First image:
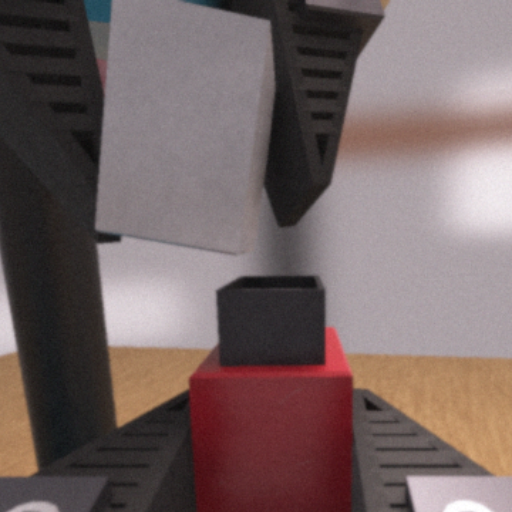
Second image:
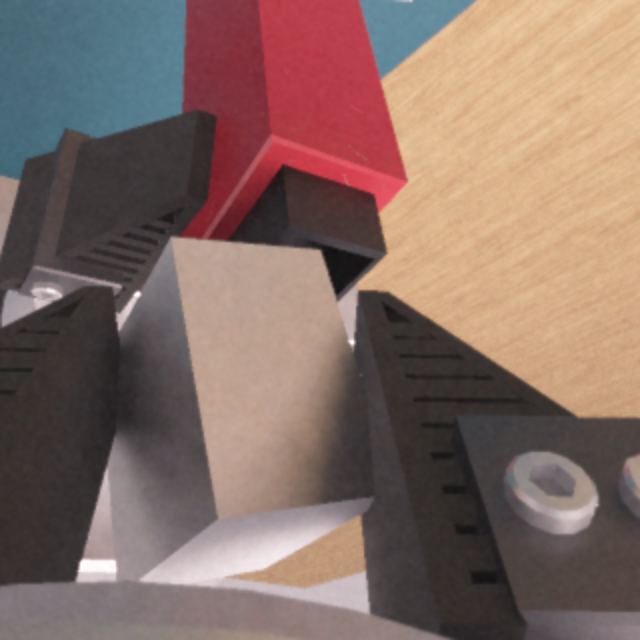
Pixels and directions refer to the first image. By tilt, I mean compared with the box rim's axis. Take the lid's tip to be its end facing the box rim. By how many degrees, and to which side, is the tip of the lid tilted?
10° to the left
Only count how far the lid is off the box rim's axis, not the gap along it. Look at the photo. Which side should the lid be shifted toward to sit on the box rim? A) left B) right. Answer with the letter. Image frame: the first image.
B
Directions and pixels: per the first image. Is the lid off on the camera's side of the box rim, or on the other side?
the other side
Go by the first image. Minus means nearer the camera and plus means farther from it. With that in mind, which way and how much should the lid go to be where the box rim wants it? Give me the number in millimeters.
-2.7 mm
